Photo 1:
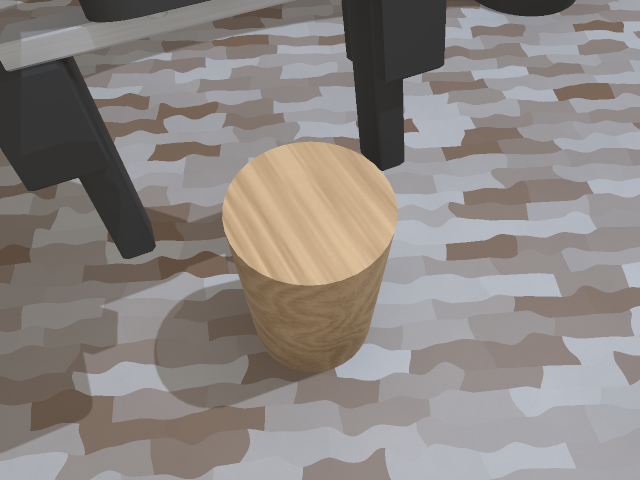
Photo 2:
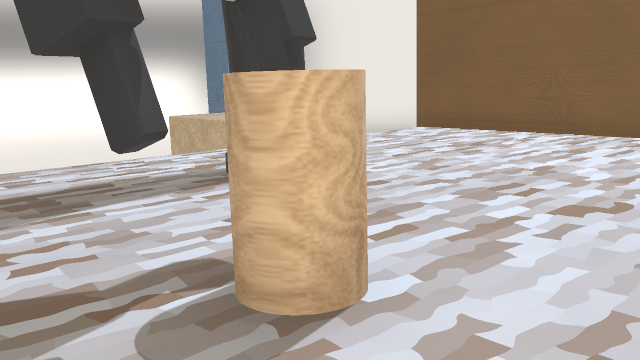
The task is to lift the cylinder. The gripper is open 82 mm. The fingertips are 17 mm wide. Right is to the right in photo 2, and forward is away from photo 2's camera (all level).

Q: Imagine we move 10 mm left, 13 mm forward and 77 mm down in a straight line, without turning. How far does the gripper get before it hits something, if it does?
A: About 61 mm
